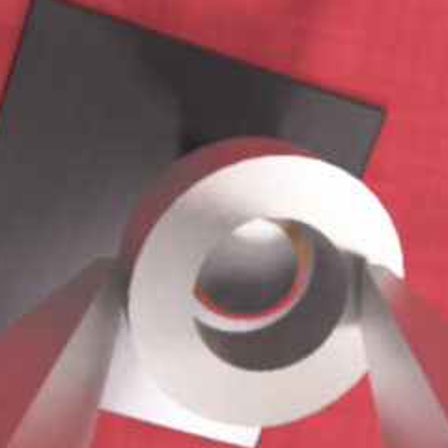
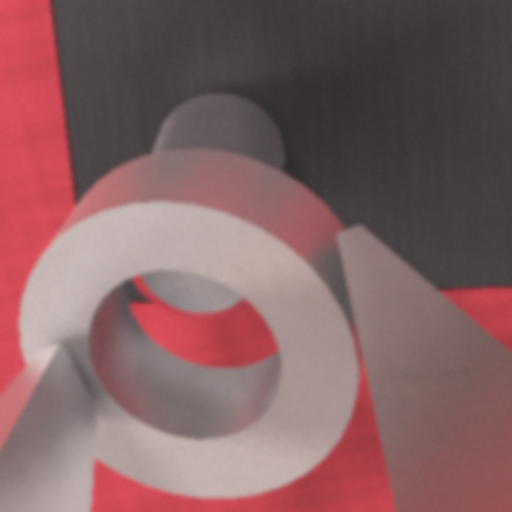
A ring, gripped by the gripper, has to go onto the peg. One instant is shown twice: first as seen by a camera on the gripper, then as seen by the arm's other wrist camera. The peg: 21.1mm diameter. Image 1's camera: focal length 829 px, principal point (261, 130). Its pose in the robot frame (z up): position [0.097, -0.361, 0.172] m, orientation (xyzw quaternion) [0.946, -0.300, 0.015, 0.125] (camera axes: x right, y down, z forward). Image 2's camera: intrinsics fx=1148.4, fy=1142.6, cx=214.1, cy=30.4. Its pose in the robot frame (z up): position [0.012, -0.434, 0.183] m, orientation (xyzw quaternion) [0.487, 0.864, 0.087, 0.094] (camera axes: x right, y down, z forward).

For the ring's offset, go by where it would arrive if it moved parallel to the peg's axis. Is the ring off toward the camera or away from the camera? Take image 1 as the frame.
toward the camera

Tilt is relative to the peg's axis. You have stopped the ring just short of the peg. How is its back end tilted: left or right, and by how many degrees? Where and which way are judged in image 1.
Right, 11°
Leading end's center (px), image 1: (245, 262)
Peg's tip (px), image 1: (247, 267)
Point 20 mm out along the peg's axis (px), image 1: (260, 321)
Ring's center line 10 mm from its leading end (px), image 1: (263, 285)
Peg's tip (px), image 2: (198, 254)
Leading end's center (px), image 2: (211, 291)
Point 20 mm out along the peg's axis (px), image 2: (183, 328)
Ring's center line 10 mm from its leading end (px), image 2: (192, 336)
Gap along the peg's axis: 5.5 mm
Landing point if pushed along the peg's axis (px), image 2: (214, 272)
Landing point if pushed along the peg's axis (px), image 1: (243, 249)

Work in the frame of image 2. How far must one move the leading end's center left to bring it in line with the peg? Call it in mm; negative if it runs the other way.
2.5

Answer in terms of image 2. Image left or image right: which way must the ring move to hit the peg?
Image left
